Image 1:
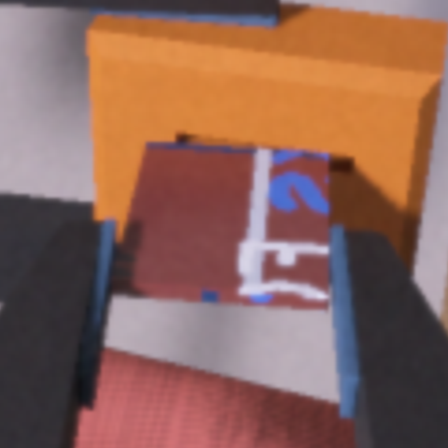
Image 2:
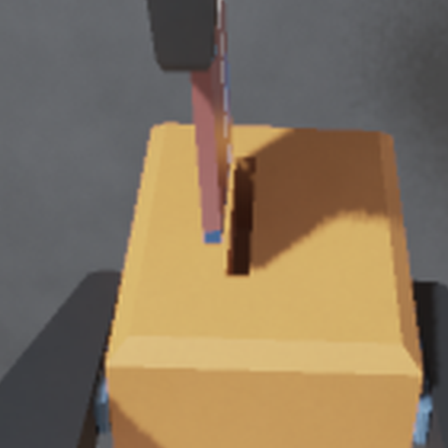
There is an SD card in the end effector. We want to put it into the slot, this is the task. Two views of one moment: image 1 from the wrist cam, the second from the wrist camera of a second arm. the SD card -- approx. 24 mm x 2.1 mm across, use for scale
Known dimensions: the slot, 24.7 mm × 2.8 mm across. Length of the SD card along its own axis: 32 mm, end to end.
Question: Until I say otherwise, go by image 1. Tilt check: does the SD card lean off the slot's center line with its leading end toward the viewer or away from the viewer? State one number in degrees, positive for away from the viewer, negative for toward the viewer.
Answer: 5
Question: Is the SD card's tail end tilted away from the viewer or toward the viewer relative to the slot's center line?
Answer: toward
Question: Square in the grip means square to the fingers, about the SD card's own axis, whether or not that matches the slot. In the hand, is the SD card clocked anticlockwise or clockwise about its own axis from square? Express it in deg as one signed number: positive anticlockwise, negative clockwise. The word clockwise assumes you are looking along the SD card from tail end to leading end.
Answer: 0
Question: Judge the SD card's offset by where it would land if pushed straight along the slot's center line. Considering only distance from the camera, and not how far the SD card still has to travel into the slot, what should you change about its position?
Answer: Move it farther from the camera
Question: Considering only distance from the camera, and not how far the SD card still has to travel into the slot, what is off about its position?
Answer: It is too close to the camera
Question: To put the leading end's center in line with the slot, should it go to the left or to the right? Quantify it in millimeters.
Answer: right, 3.3 mm
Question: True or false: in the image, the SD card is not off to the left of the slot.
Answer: False
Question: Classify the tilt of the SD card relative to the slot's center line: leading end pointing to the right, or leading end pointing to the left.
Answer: left
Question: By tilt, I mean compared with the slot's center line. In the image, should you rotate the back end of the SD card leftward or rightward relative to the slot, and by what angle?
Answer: Leftward, 7°
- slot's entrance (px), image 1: [263, 152]
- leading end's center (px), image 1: [237, 153]
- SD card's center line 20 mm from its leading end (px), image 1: [226, 236]
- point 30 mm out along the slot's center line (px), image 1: [216, 289]
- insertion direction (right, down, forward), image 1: [0.19, -0.55, 0.81]
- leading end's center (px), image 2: [219, 193]
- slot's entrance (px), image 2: [241, 212]
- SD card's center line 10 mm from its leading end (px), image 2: [214, 119]
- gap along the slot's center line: 5.0 mm
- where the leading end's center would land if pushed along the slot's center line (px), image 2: [219, 225]
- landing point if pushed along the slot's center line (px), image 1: [244, 133]
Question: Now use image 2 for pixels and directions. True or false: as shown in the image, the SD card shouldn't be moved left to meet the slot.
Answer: True
